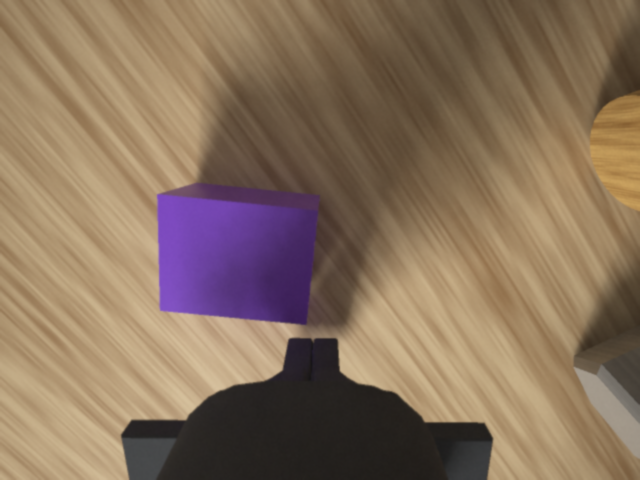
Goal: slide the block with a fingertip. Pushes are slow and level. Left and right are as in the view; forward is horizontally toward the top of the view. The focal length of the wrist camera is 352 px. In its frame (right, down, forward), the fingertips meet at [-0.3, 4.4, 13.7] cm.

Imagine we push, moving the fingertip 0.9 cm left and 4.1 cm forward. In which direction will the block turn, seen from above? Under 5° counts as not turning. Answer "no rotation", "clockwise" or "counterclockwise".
counterclockwise

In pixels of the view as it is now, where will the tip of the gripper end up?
[288, 252]

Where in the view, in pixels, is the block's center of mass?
[246, 248]

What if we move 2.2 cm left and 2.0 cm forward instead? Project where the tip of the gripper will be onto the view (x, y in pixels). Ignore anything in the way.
[255, 307]

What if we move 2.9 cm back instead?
[313, 416]

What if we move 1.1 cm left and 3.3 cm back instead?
[286, 424]

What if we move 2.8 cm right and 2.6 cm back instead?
[382, 411]
